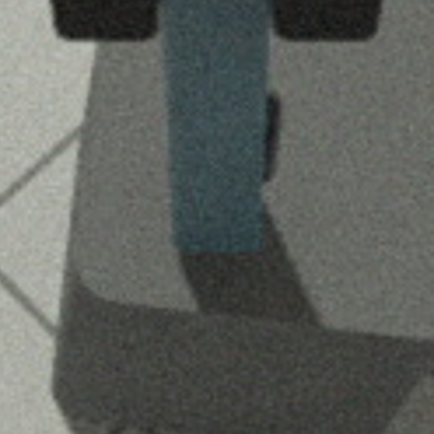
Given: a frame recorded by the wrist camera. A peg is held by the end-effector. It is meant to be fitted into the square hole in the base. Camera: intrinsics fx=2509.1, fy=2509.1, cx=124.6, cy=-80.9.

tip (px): (216, 210)
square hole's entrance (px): (232, 133)
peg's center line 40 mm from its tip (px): (215, 31)
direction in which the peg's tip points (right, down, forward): [0.03, 0.44, 0.90]
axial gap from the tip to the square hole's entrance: 2.3 mm
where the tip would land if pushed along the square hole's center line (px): (213, 218)
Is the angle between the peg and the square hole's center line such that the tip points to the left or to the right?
right
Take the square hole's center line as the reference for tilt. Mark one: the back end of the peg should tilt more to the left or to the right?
right
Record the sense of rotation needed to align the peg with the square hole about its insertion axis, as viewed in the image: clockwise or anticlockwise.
clockwise
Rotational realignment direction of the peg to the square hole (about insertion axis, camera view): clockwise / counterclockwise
clockwise
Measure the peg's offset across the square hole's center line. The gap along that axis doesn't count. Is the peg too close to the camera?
Yes.
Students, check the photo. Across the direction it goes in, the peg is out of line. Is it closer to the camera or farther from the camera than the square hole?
Closer
